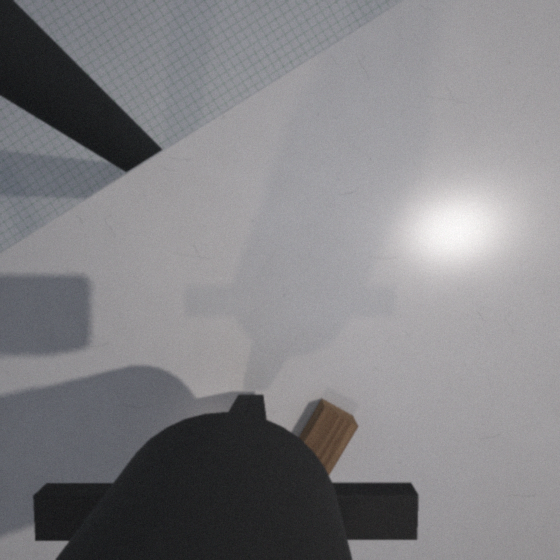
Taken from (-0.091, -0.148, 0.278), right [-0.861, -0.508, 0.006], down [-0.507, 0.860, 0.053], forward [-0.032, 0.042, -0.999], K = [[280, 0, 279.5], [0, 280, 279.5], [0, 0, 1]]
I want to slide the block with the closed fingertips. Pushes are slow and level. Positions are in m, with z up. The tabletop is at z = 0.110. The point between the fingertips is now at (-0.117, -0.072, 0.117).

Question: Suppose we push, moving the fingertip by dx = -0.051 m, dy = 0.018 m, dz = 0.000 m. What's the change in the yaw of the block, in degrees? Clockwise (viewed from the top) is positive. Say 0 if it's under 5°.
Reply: -42

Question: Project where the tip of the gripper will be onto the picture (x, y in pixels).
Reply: (309, 465)

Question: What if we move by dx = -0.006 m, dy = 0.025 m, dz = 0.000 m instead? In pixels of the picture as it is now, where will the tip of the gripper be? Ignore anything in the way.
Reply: (238, 438)
